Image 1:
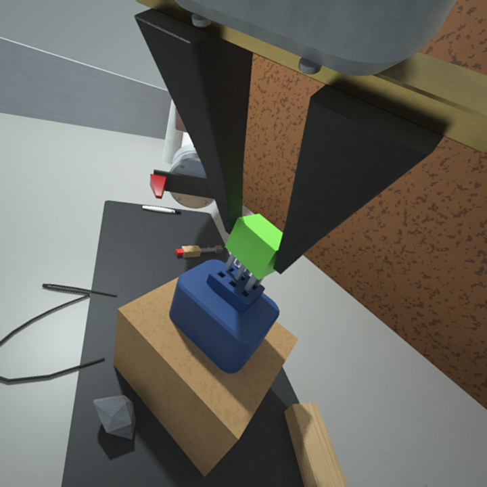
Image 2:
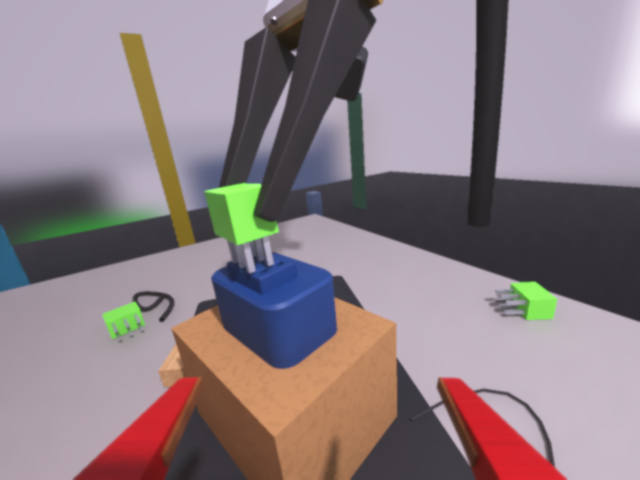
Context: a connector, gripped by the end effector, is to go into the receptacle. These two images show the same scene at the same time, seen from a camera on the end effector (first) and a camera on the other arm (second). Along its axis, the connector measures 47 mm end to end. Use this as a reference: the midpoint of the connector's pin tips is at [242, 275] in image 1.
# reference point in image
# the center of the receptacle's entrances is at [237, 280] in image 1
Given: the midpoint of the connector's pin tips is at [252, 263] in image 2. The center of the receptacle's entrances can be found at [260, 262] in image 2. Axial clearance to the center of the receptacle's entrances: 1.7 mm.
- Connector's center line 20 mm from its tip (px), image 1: [251, 257]
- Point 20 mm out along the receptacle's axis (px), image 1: [246, 261]
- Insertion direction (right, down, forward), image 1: [-0.33, 0.79, 0.52]
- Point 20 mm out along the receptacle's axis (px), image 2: [254, 232]
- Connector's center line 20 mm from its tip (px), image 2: [245, 232]
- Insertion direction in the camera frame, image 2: [0.10, 0.94, 0.34]
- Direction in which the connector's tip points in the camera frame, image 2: [0.14, 0.94, 0.31]
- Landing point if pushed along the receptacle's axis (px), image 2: [252, 265]
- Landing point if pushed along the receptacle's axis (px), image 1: [241, 277]
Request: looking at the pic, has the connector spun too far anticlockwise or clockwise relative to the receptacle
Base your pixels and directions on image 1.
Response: clockwise
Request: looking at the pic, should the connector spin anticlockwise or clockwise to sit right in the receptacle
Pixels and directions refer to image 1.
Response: anticlockwise
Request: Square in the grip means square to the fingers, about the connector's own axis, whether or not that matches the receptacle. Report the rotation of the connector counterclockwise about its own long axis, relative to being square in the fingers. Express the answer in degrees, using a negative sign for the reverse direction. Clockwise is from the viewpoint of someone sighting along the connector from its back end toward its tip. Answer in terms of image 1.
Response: -8
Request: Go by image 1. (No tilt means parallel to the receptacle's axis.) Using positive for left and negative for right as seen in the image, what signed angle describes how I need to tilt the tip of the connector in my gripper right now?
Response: -3°
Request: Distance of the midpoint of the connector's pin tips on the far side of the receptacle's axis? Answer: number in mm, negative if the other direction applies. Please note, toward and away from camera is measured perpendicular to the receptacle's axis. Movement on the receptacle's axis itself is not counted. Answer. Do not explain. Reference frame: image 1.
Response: 5.3
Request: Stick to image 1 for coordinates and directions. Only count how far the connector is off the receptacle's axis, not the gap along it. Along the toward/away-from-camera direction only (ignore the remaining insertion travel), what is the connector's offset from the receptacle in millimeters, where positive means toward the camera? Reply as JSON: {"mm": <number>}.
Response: {"mm": -5.3}
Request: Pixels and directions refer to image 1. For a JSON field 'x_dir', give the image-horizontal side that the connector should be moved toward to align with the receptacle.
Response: left
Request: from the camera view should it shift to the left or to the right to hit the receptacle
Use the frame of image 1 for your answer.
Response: to the left
